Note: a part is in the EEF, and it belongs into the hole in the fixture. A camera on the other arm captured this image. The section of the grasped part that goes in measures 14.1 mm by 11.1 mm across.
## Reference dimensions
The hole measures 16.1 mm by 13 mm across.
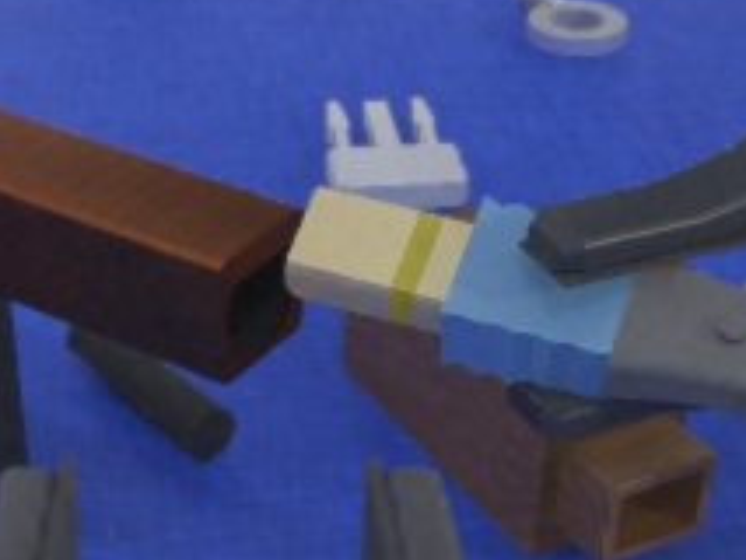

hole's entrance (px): [263, 297]
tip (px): [304, 240]
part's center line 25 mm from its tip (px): [492, 288]
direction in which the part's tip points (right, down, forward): [-0.93, -0.29, 0.24]
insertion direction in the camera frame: [-0.81, -0.37, 0.46]
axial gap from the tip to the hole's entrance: 4.7 mm
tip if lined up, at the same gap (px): [292, 307]
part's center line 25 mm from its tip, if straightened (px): [474, 298]
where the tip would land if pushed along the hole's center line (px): [274, 230]
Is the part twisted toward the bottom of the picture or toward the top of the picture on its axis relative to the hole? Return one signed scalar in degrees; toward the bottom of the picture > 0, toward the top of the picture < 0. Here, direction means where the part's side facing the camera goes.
26.6
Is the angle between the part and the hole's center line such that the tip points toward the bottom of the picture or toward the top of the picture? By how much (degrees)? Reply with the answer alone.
4.6° down
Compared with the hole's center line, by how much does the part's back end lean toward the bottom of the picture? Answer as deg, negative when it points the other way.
-4.6
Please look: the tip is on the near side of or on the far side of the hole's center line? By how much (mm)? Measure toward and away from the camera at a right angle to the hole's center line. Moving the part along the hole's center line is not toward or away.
3.1 mm to the near side
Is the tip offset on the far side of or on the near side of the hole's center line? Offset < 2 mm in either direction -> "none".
near side
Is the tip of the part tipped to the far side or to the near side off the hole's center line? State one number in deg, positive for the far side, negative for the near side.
-14.1
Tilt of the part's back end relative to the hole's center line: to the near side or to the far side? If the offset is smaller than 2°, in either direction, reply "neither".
far side
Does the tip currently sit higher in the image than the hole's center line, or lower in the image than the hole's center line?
higher
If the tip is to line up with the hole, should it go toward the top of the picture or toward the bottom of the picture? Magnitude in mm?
8.6 mm down
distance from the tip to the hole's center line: 9.1 mm
